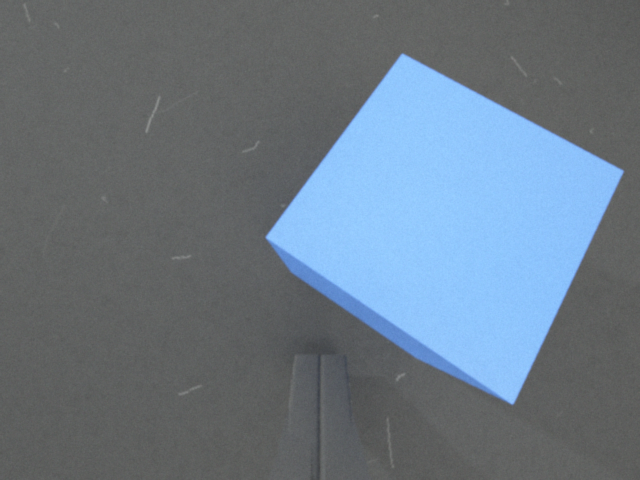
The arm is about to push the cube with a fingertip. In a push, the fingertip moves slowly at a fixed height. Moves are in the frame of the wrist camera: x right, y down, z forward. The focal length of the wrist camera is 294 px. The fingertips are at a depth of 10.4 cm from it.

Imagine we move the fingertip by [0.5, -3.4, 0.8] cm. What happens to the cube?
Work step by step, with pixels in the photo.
The push goes from [320, 366] to [332, 267].
In the photo, it goes mostly up.
The center of mass is at [410, 236]. Projected to the push's height, it's at [392, 251].
The push's line passes left of the center of mass.
Pushing up, left of the center of mass, turns it clockwise.
Answer: It slides, and turns clockwise by about 20° (seen from above).
